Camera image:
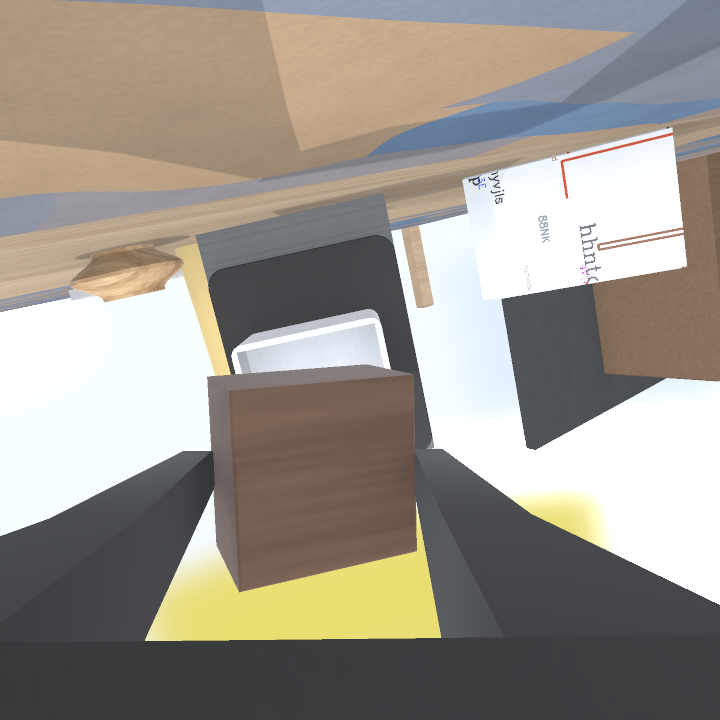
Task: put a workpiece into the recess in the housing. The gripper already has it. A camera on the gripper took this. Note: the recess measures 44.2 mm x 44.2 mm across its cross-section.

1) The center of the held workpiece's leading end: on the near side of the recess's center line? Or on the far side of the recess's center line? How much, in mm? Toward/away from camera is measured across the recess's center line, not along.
2.7 mm to the near side
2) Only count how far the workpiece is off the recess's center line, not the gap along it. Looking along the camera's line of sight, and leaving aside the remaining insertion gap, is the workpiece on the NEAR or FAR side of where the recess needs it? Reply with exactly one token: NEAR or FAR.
NEAR
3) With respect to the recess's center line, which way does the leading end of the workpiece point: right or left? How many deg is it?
21° left
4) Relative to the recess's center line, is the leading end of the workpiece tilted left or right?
Left
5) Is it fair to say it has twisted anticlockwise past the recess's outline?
No
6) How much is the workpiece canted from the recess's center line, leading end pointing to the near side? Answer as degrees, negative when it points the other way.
-12
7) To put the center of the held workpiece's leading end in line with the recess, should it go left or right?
Right
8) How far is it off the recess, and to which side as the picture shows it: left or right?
3.8 mm to the left
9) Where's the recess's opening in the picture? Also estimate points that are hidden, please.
[321, 404]
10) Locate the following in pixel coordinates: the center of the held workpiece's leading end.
[294, 450]
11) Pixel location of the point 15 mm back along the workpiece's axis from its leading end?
[316, 467]
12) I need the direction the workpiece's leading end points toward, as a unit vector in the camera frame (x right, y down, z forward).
[-0.41, -0.08, 0.91]
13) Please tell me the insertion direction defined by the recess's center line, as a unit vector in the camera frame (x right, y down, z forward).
[-0.01, -0.19, 0.98]
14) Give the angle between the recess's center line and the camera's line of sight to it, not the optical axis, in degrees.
16
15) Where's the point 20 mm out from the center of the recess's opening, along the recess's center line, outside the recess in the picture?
[316, 423]
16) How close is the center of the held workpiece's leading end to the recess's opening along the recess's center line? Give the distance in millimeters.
52.3 mm
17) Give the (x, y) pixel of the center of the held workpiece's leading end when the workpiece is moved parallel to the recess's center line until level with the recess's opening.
[311, 393]
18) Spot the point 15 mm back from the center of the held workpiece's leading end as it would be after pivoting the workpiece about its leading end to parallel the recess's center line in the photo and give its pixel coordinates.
[286, 475]
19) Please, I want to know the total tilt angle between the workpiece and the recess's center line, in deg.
24
